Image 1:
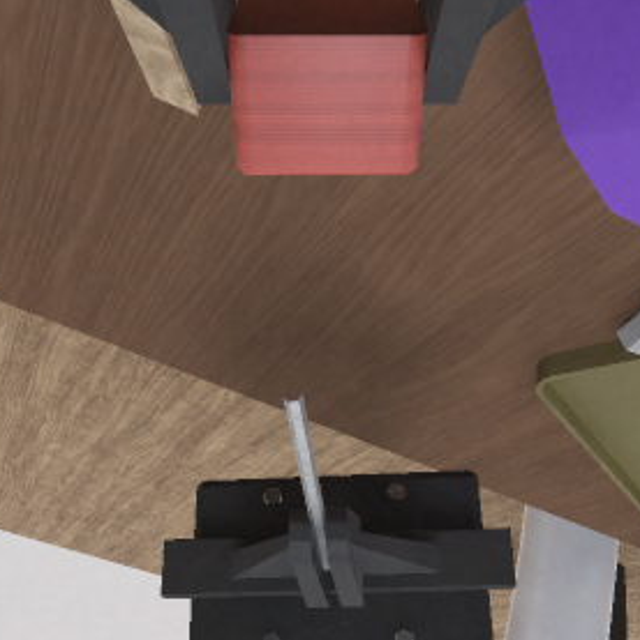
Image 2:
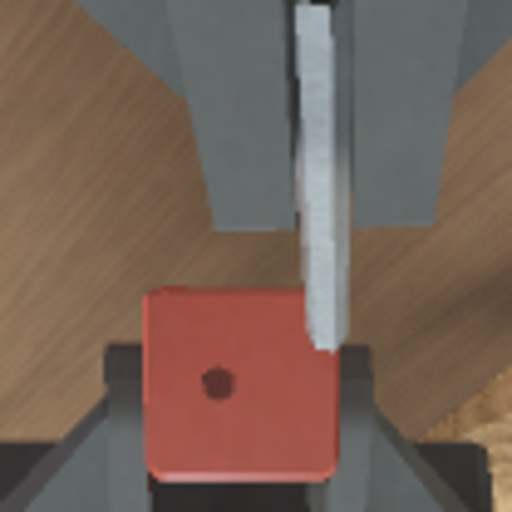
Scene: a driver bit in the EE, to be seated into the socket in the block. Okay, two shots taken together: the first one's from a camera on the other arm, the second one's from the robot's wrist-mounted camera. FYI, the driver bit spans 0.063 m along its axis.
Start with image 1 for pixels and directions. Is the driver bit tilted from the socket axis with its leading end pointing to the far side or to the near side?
near side
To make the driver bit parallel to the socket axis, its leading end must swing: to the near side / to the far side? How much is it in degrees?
far side, 11°
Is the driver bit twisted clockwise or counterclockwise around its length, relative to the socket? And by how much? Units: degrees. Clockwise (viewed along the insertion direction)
Can't tell exactly from this view: somewhere between 3° counterclockwise and 40° counterclockwise. A closer look or another angle would help.
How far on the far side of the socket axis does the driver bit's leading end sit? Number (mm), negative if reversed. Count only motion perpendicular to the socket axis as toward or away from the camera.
2.9
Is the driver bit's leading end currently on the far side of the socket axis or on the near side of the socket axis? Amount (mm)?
far side, 2.9 mm
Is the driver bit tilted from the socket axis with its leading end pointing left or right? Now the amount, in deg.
left, 5°
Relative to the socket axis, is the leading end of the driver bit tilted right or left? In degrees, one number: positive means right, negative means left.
-5
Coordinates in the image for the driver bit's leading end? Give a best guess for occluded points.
[293, 395]
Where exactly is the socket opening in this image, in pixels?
[347, 143]
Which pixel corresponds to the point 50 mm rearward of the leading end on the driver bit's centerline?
[321, 537]
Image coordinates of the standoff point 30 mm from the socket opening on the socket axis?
[343, 331]
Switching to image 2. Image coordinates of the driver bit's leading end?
[327, 333]
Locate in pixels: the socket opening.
[218, 384]
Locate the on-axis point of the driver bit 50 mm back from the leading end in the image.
[320, 90]
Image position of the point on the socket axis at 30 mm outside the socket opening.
[225, 373]
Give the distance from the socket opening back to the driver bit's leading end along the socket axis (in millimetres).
45.4 mm
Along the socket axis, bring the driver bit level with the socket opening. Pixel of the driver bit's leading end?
[292, 359]
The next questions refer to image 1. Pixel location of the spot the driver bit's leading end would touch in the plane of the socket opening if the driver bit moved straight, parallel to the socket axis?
[283, 135]
